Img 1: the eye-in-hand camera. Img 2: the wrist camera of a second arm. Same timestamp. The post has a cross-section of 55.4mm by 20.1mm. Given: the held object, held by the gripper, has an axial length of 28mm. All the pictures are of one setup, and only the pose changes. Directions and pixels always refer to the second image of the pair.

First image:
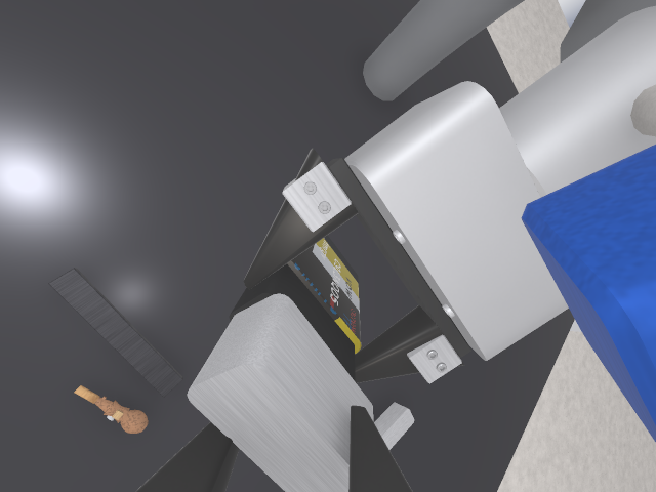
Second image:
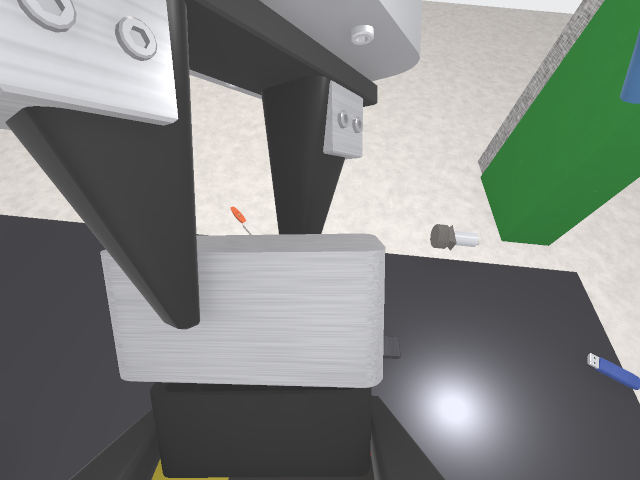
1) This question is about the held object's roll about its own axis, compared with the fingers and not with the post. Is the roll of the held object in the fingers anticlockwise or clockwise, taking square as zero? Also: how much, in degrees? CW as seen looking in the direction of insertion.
31° anticlockwise
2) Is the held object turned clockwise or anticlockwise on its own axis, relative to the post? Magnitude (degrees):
4° clockwise
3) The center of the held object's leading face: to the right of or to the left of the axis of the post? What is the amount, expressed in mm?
1.8 mm left
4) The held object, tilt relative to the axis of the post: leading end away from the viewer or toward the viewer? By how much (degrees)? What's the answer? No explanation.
1° toward
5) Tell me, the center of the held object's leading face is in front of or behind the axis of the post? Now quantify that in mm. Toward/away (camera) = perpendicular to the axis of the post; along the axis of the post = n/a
6.5 mm in front
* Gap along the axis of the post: 8.5 mm

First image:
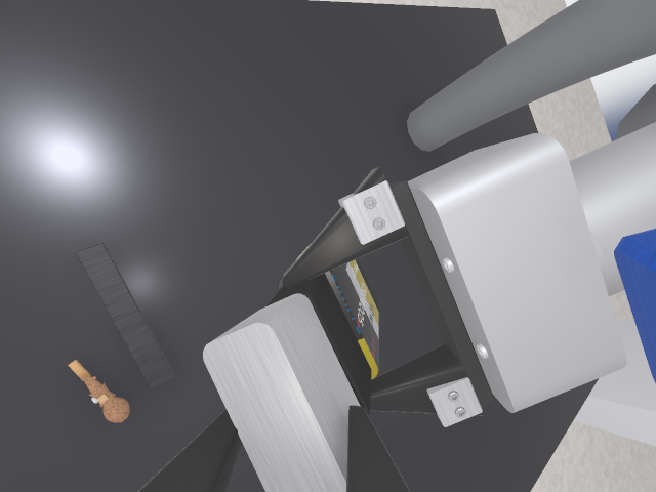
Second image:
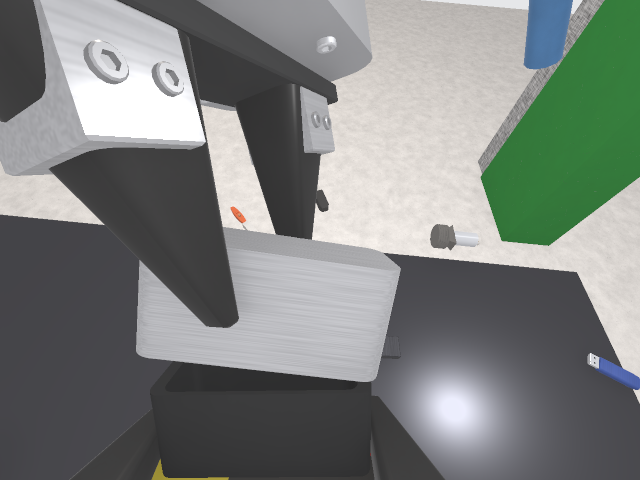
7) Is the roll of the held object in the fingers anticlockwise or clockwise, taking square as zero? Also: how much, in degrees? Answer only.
27° anticlockwise
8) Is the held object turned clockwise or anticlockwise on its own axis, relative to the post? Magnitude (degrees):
3° anticlockwise
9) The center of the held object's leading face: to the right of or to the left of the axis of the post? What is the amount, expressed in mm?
0.1 mm right
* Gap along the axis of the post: 7.3 mm

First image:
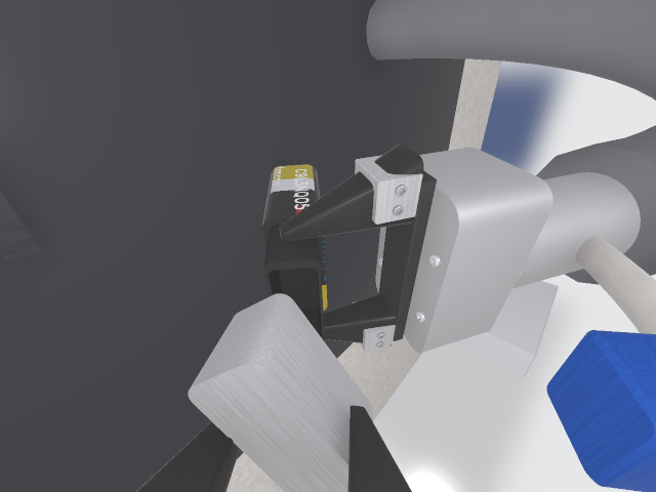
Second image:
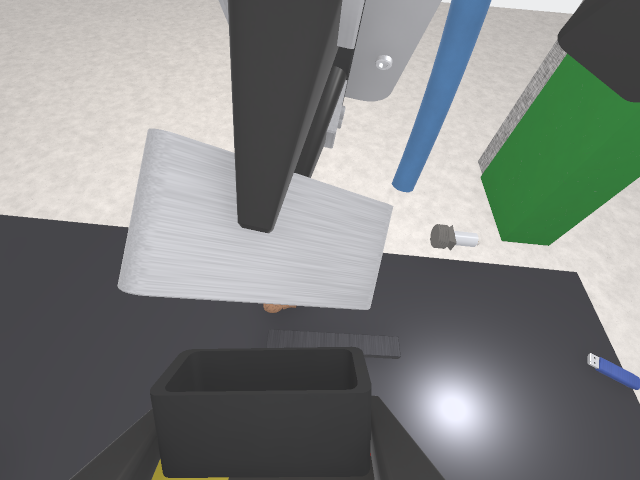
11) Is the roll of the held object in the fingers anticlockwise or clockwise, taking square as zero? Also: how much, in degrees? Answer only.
30° anticlockwise
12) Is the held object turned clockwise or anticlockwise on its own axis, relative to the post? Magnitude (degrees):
30° anticlockwise
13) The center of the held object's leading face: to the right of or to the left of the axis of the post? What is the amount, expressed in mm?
0.2 mm left
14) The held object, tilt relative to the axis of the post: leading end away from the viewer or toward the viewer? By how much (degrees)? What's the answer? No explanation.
6° toward
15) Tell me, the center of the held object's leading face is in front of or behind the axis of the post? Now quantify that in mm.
2.6 mm in front
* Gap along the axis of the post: 23.6 mm

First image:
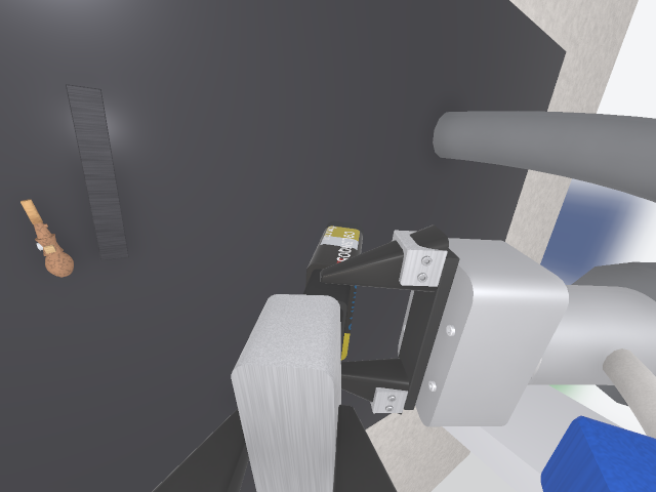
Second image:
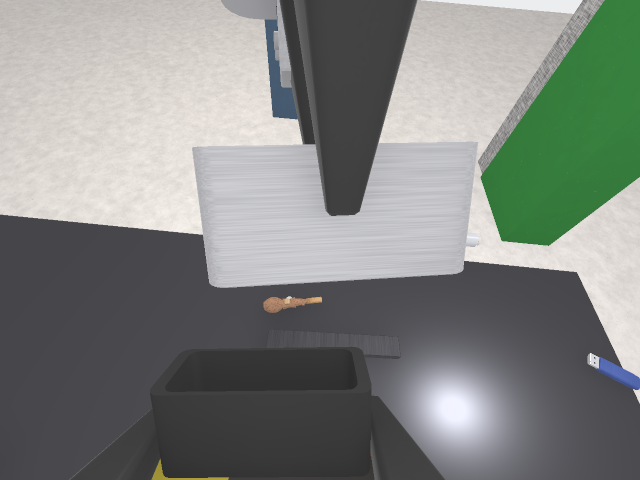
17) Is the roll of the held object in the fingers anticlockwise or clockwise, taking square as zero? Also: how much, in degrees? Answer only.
0°
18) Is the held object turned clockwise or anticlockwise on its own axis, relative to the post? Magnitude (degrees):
6° anticlockwise
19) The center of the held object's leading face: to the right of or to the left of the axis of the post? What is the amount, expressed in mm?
19.2 mm right
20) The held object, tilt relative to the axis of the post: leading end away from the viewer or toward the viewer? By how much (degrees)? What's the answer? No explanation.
4° away
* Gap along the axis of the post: 29.1 mm
